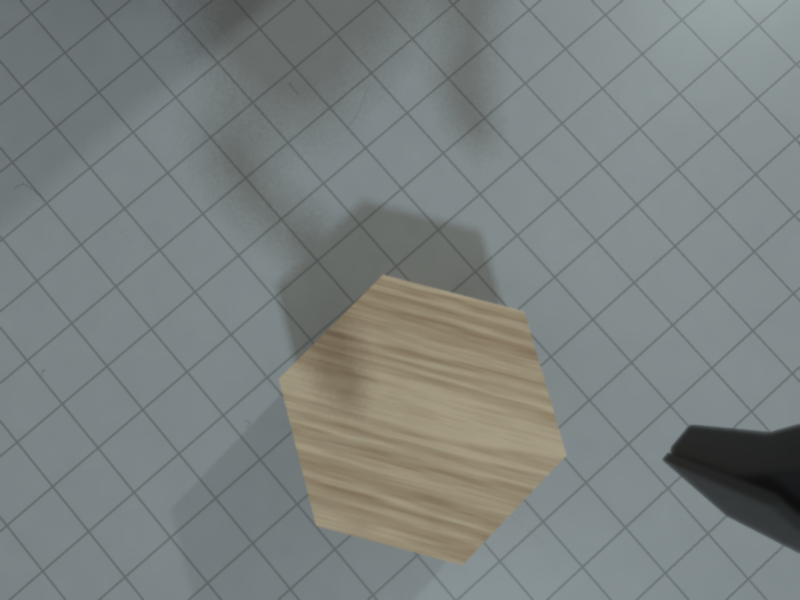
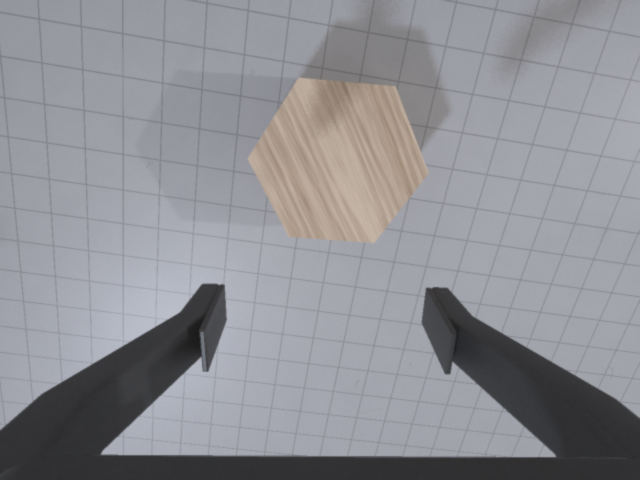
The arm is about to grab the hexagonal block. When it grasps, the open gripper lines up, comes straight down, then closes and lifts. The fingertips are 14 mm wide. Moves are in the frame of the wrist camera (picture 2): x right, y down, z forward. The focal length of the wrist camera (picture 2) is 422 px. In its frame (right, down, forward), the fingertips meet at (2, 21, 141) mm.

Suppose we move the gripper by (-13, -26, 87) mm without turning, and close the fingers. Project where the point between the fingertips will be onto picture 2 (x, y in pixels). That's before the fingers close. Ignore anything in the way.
(299, 231)

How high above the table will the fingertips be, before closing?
21 mm

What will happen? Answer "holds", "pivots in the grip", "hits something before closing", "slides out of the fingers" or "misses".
hits something before closing

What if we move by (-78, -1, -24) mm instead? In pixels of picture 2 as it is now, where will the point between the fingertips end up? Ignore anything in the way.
(45, 313)

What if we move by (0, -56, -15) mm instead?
(325, 122)

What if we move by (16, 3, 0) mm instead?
(372, 312)

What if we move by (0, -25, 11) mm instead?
(325, 230)
